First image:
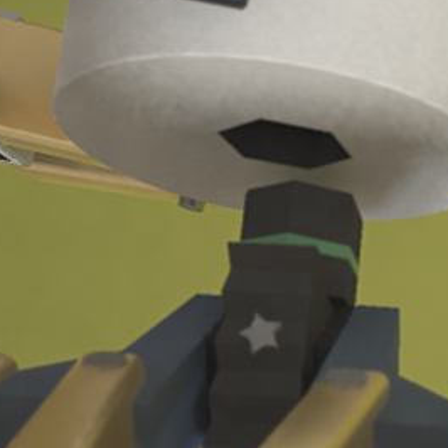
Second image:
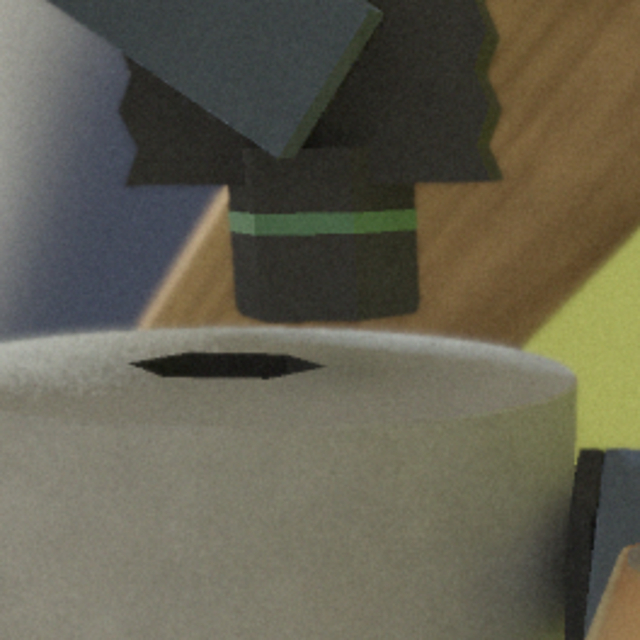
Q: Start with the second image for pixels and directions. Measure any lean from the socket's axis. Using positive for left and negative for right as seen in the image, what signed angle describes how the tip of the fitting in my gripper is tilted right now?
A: -2°

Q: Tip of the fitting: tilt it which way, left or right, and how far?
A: 2° to the left

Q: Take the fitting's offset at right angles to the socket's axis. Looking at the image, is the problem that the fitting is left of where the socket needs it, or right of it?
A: It's right of it.

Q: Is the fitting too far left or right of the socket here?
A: right
